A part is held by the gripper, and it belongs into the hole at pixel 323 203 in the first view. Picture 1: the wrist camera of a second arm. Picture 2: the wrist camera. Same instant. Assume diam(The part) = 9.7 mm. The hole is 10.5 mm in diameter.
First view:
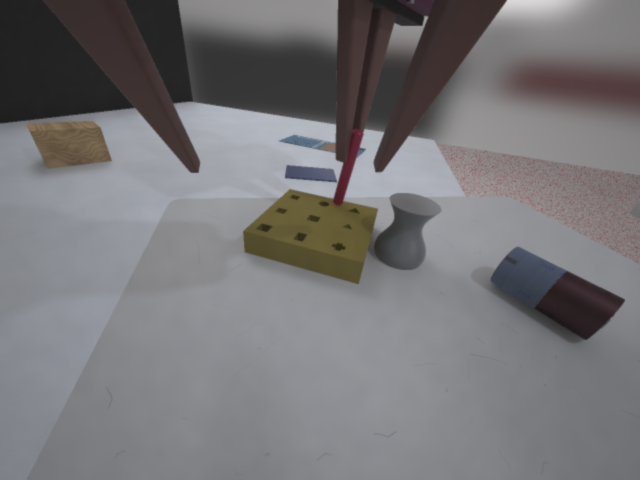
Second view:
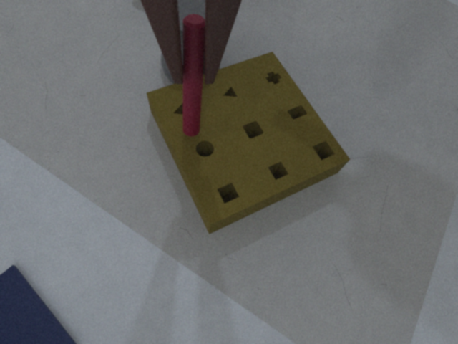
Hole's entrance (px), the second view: (204, 148)
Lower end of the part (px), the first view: (337, 203)
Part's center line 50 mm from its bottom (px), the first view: (351, 153)
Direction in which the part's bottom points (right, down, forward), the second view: [-0.12, 0.58, 0.81]
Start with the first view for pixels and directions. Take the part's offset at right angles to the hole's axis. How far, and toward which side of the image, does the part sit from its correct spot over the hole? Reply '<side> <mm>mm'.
right 13mm
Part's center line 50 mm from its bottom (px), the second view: (193, 58)
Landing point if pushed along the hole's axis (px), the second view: (191, 133)
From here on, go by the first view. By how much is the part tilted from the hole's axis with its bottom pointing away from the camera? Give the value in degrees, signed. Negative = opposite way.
8
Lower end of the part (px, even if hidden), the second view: (191, 131)
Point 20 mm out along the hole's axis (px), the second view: (205, 130)
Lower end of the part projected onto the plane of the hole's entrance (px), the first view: (337, 205)
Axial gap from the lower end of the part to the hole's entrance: 2 mm
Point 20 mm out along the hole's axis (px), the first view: (326, 184)
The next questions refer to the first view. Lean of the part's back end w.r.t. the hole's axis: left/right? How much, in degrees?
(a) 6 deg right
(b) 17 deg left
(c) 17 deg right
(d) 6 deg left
a
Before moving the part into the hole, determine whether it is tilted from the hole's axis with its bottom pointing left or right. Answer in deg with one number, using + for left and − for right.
6
